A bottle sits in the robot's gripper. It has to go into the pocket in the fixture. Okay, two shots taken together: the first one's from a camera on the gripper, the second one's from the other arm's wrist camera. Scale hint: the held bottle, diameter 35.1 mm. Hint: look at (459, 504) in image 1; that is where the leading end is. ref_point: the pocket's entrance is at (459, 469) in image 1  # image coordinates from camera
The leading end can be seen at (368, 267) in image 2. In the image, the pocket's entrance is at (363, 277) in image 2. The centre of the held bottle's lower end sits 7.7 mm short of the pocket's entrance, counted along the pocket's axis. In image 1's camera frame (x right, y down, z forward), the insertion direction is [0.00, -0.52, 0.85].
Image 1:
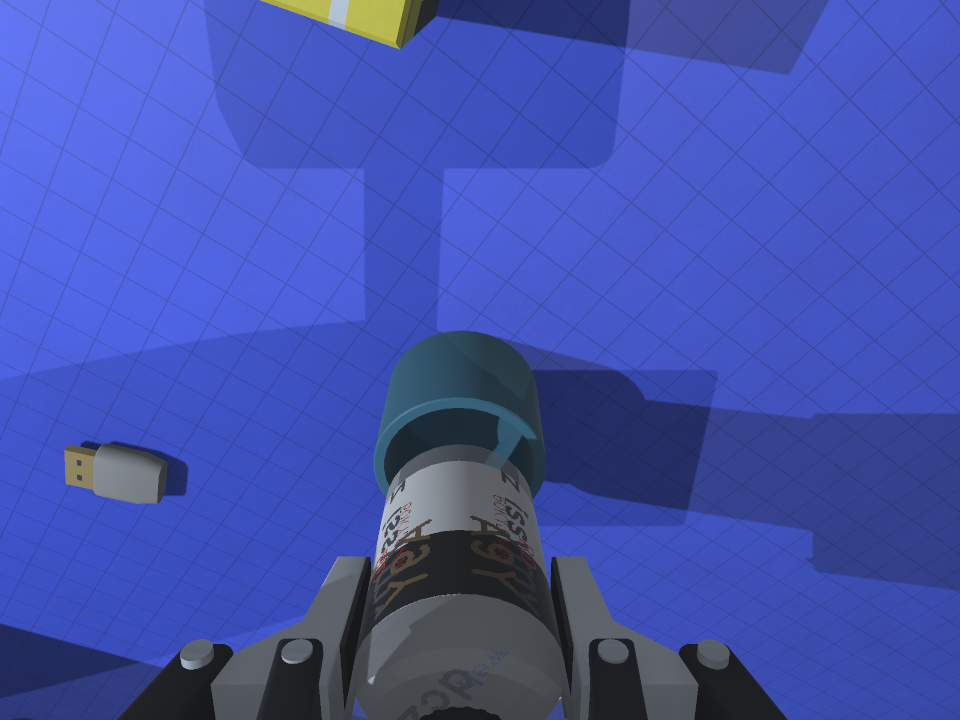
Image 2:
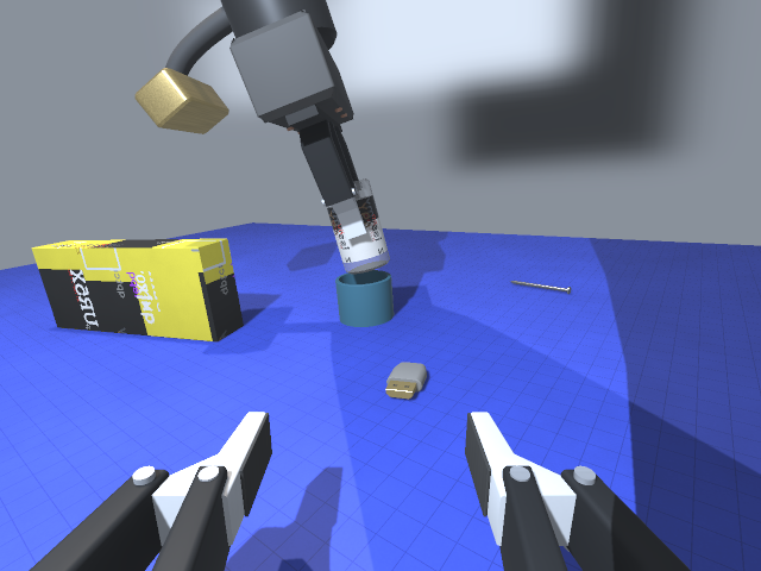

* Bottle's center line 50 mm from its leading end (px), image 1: (459, 676)
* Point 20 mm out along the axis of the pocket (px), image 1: (457, 530)
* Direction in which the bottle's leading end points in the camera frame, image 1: [-0.03, -0.35, 0.93]
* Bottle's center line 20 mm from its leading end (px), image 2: (361, 241)
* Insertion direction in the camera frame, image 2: [0.07, 0.95, 0.29]
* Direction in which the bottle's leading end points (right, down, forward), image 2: [0.26, 0.93, 0.25]
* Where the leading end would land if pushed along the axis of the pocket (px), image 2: (369, 276)
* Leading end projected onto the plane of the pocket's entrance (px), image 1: (460, 482)
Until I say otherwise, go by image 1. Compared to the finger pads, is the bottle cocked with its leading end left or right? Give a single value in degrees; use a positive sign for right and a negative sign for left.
-2
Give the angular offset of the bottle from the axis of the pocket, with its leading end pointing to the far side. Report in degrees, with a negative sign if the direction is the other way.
11
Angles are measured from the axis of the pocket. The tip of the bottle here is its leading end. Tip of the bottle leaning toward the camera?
No
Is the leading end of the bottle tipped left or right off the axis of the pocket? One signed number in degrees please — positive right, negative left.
-1
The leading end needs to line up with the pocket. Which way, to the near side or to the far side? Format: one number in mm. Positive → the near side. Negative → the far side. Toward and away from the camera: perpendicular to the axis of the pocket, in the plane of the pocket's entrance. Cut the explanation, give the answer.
4.5
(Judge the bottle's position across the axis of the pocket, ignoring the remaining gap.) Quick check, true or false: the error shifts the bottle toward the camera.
False
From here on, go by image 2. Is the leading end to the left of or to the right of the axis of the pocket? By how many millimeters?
Right, 4.5 mm
